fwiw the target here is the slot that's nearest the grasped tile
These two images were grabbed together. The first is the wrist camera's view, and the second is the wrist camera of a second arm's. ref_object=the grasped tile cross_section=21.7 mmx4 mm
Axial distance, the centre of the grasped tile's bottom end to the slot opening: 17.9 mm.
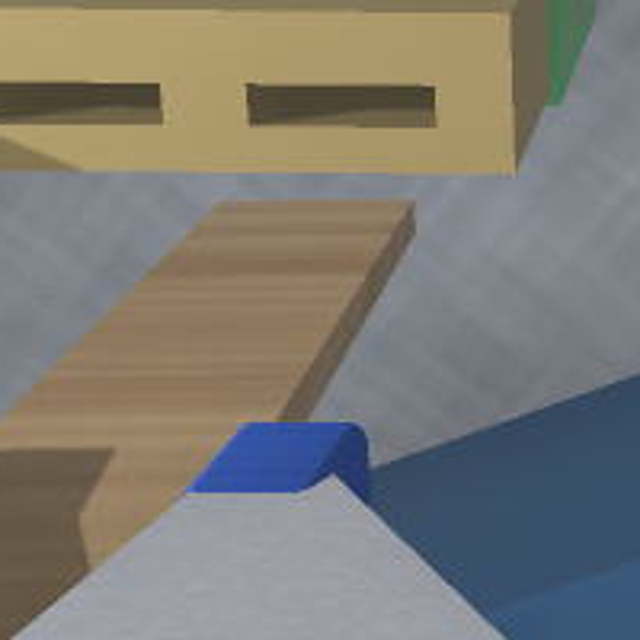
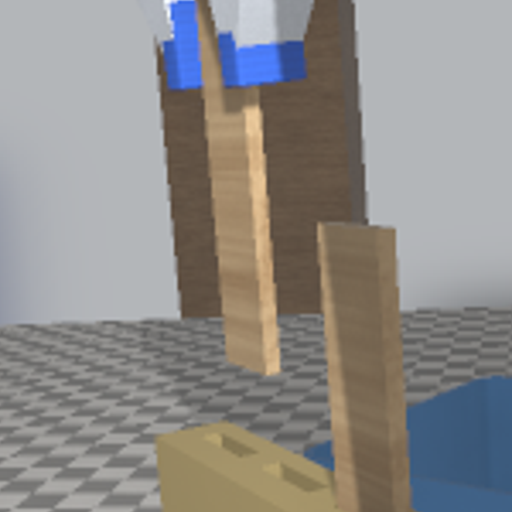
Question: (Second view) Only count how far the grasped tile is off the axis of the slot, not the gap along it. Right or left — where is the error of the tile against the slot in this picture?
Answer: Right

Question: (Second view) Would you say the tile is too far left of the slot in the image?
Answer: No

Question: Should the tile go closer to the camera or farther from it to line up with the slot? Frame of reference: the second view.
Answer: Closer

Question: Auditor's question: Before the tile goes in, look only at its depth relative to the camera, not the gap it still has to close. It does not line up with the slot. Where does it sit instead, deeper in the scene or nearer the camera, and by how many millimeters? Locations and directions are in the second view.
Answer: Deeper in the scene, 4.5 mm
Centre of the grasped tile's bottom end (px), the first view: (319, 216)
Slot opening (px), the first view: (341, 106)
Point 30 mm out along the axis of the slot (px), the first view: (275, 175)
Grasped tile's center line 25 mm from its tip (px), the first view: (257, 295)
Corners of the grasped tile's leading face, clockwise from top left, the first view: (221, 200), (414, 199), (416, 232), (225, 234)
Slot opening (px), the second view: (230, 444)
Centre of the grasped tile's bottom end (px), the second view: (253, 367)
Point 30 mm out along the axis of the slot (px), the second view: (219, 325)
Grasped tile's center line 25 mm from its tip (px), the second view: (244, 268)
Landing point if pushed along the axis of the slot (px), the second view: (258, 436)
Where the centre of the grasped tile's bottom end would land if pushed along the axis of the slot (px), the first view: (354, 172)

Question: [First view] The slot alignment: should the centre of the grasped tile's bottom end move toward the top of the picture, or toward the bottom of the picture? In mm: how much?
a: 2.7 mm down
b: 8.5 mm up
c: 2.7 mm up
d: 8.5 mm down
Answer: b

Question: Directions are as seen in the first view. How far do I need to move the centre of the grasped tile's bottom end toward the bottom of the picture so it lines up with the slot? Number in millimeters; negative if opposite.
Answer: -8.5
